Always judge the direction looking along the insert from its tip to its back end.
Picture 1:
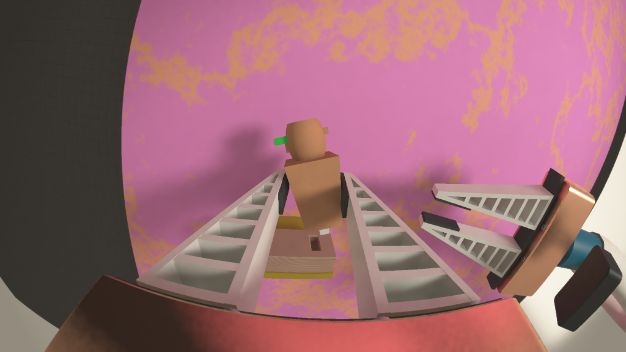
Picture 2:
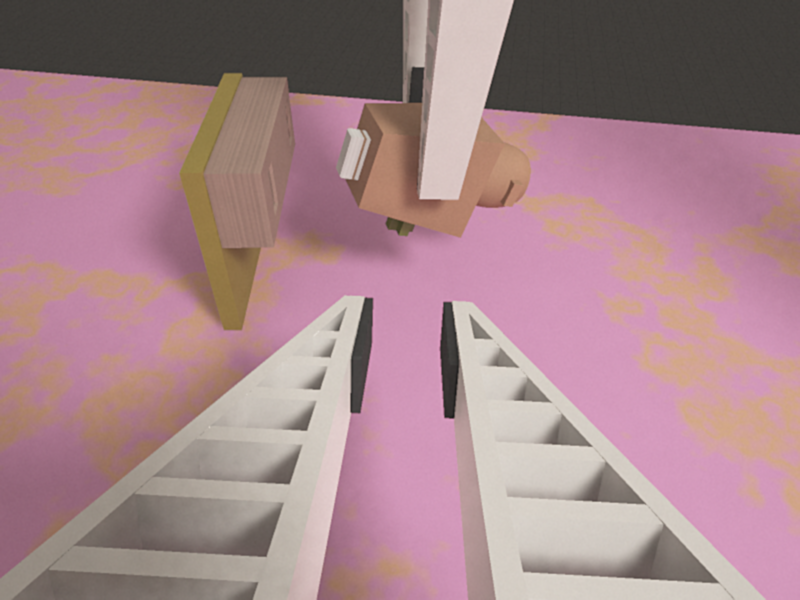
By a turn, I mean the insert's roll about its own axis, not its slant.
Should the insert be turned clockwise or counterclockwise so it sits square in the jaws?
Counterclockwise
